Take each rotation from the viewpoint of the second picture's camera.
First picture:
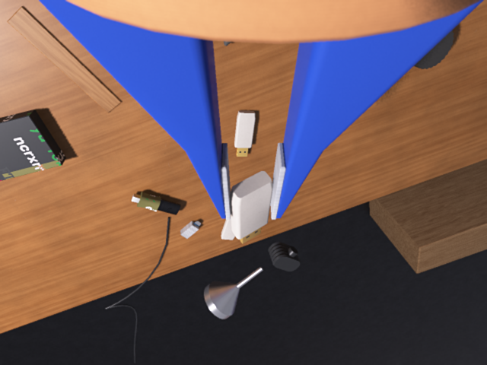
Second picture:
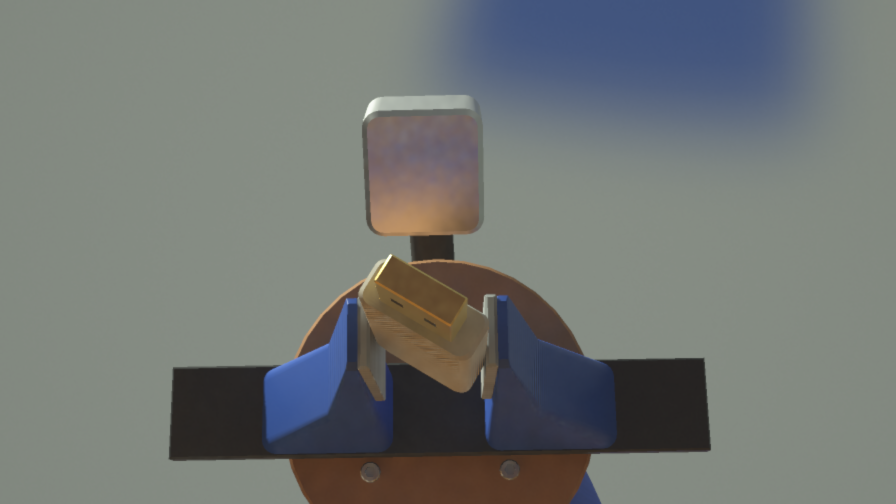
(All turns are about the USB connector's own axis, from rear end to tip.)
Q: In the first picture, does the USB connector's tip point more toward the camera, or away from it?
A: Away
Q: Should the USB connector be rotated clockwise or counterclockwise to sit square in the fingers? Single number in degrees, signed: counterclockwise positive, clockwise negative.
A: +32
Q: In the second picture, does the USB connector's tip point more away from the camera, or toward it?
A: Toward
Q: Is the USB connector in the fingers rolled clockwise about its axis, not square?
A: Yes
